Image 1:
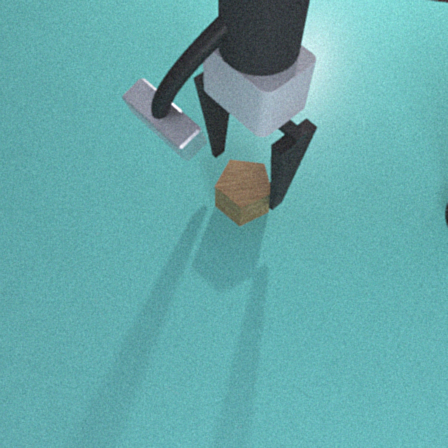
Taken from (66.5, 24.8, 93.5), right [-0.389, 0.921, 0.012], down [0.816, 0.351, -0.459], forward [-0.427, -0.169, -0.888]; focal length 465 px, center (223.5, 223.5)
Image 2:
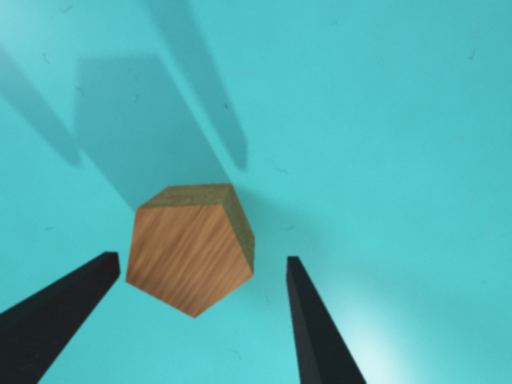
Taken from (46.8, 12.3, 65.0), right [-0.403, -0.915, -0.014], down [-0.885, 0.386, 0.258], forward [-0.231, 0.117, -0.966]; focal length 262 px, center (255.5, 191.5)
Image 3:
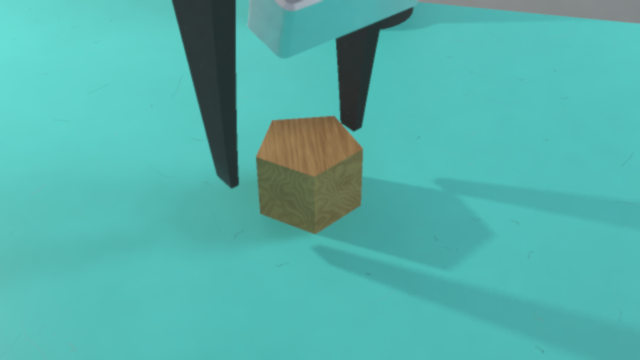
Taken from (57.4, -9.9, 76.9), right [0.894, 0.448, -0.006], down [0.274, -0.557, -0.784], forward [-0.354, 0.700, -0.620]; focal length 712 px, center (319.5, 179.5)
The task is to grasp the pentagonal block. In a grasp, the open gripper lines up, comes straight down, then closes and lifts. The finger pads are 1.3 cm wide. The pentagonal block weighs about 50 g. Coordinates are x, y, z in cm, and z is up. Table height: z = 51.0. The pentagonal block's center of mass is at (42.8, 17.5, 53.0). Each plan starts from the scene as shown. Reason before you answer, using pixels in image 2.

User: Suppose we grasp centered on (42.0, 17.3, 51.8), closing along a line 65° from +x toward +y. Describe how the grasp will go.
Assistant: Open fingertips: (139, 240) and (281, 244)
Their height above the table: 0.8 cm
Way in: clear.
The fingers overlap it by 3.1 cm from their tips.
Width at the pads: 5.6 cm
Once gripped, the pads press on it head-on.
Weight: about 50 g
Center of mass: (196, 240), 0.7 cm horizontally from the middle of where it's gripped
The pads can hold that.
Answer: It's held firmly, and lifts cleanly.

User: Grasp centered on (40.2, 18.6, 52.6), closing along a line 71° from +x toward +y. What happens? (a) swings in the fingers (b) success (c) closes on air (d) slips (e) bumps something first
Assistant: Open fingertips: (131, 291) and (274, 281)
Their height above the table: 1.6 cm
Way in: clear.
The fingers overlap it by 2.3 cm from their tips.
They meet a corner or a slope.
That's too steep for friction to hold.
Answer: d
